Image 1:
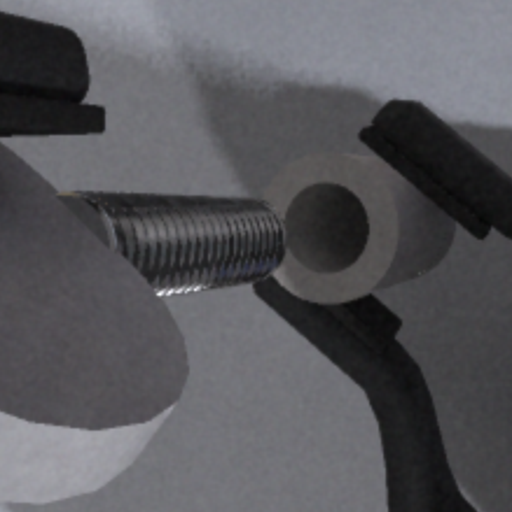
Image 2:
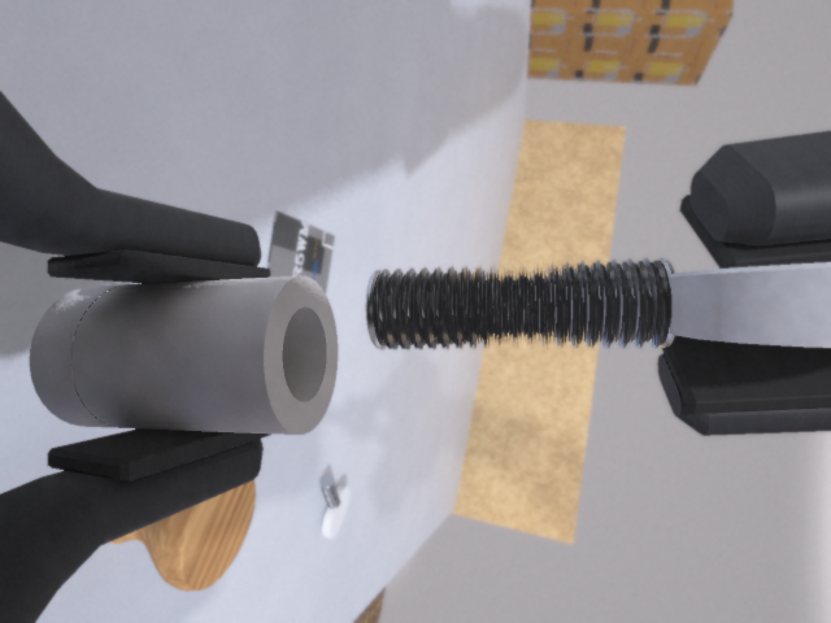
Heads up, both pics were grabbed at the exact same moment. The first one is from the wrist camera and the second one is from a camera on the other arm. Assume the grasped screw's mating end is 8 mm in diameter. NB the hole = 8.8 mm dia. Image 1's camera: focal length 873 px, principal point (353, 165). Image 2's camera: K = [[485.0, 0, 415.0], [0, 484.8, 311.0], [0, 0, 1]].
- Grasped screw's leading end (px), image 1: (250, 240)
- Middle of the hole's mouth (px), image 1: (325, 227)
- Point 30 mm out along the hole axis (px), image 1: (153, 246)
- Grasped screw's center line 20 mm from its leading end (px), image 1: (117, 248)
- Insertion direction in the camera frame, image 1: [0.34, 0.03, 0.94]
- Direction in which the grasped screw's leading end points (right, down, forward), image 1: [0.36, 0.05, 0.93]
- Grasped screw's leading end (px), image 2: (377, 309)
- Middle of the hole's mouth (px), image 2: (306, 354)
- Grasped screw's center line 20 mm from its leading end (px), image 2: (595, 304)
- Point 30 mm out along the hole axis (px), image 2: (657, 352)
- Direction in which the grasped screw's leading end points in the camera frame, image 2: [-0.98, 0.02, 0.21]
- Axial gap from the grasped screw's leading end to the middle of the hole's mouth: 6.0 mm
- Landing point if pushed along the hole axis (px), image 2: (320, 311)
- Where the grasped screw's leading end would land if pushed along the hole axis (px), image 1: (277, 237)

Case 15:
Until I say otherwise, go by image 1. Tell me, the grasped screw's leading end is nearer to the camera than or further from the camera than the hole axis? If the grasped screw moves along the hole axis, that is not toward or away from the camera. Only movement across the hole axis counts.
Further

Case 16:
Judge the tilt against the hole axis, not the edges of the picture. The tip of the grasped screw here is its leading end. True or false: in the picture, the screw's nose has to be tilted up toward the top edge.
True

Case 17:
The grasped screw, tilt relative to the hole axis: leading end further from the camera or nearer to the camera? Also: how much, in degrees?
1° nearer

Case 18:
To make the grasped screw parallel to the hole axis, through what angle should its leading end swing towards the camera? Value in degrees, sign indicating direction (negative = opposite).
-1

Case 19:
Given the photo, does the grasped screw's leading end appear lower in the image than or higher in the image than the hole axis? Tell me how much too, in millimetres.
0.3 mm lower
